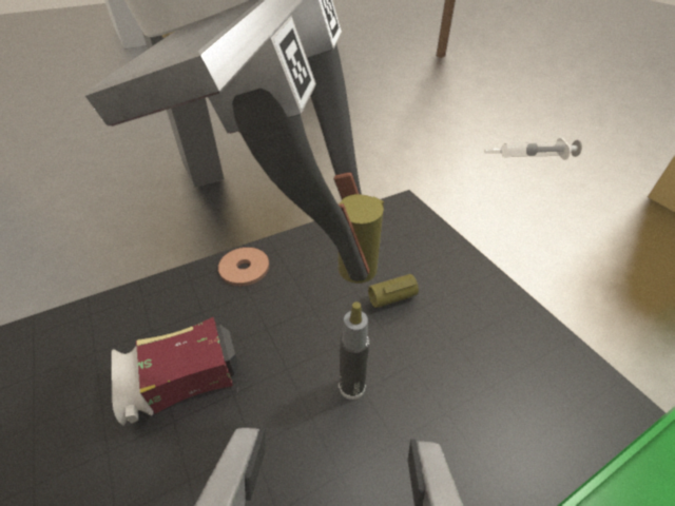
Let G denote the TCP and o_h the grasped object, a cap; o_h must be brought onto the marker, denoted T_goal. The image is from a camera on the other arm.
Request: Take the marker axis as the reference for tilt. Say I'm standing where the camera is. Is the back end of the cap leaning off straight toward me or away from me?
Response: Toward

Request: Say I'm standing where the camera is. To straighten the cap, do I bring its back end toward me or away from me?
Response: Away

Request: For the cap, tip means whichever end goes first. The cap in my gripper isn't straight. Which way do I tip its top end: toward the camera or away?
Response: Away from the camera.

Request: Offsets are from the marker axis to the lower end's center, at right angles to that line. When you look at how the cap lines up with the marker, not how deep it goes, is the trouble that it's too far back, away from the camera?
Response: No

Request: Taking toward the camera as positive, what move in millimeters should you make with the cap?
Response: -2.9 mm
